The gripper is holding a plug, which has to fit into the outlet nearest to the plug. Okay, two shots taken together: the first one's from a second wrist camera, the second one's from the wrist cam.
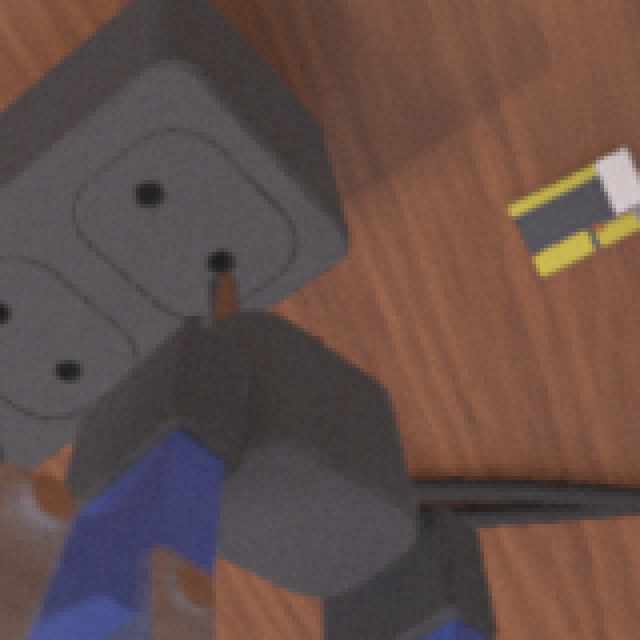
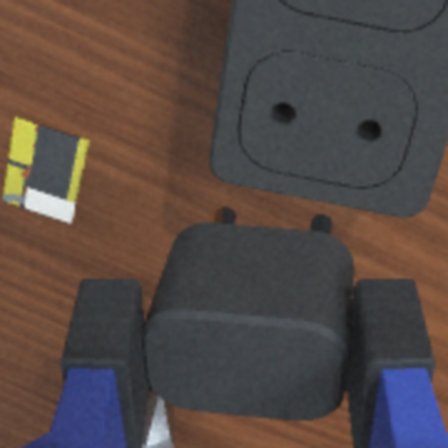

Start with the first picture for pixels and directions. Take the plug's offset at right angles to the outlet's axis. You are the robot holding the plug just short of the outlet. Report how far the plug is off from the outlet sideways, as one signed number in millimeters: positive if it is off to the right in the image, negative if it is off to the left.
+12.3 mm
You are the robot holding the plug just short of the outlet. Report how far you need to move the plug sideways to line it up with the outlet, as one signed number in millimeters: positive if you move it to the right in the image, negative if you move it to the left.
-12.3 mm
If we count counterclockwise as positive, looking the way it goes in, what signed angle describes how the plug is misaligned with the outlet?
8.5°
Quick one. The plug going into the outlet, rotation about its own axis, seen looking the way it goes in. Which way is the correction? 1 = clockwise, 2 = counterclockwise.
1
